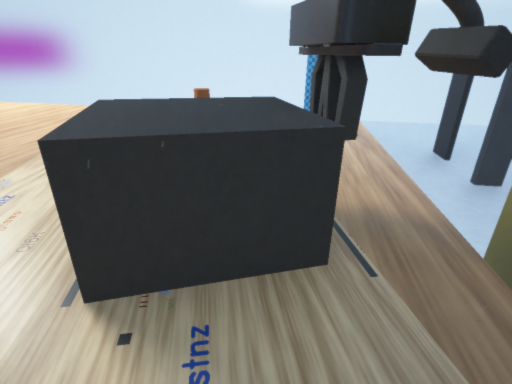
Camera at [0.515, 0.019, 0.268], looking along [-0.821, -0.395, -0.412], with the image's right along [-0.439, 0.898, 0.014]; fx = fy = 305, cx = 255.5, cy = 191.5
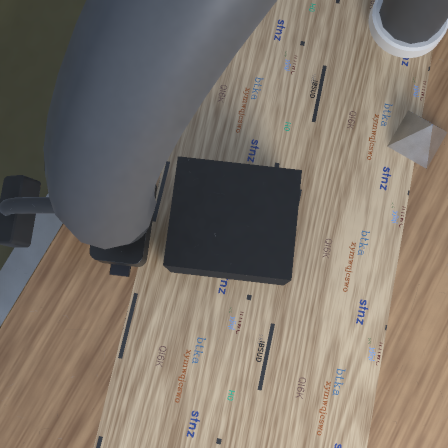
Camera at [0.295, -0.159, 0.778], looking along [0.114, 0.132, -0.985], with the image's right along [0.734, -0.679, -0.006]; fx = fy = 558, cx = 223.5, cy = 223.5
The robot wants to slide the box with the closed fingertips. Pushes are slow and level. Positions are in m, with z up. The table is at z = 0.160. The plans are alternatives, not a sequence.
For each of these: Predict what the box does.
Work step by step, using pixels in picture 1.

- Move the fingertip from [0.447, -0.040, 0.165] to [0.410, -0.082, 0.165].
Center of mass: [202, 174]
Path: [192, 336] to [171, 257]
Looking along the push, its line passes 0.027 m left of the center of mass.
Pushing on the left turns it clockwise.
Answer: It slides, and turns clockwise by about 15° (seen from above).

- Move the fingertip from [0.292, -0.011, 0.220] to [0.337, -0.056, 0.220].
Center of mass: [202, 174]
Path: [355, 130] to [270, 136]
The line of the push goes through the center of mass.
That leaves almost no lever to turn it.
Answer: It slides along with almost no turn.

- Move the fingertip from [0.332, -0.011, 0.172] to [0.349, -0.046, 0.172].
Center of mass: [202, 174]
Path: [334, 214] to [275, 214]
Looking along the push, its line passes 0.001 m left of the center of mass.
That leaves almost no lever to turn it.
Answer: It slides along with almost no turn.

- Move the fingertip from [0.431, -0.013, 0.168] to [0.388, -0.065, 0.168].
Center of mass: [202, 174]
Path: [271, 326] to [219, 240]
The line of the push goes through the center of mass.
That leaves almost no lever to turn it.
Answer: It slides along with almost no turn.

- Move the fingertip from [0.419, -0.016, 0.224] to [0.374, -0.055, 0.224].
Center of mass: [202, 174]
Path: [282, 186] to [244, 143]
Looking along the push, its line passes 0.021 m right of the center of mass.
Pushing on the right turns it counterclockwise.
Answer: It slides, and turns counterclockwise by about 10° (seen from above).

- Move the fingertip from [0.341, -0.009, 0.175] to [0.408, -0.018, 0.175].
Center of mass: [202, 174]
Path: [334, 216] to [282, 276]
Looking along the push, its line passes 0.075 m left of the center of mass.
Pushing on the left turns it clockwise.
Answer: It slides, and turns clockwise by about 30° (seen from above).

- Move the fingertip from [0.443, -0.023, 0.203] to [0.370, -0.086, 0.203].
Center of mass: [202, 174]
Path: [232, 265] to [203, 169]
Looking along the push, its line passes 0.001 m right of the center of mass.
That leaves almost no lever to turn it.
Answer: It slides along with almost no turn.

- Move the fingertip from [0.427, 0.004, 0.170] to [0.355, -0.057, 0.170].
Center of mass: [202, 174]
Path: [315, 331] to [255, 216]
Looking along the push, its line passes 0.032 m right of the center of mass.
Pushing on the right turns it counterclockwise.
Answer: It slides, and turns counterclockwise by about 30° (seen from above).
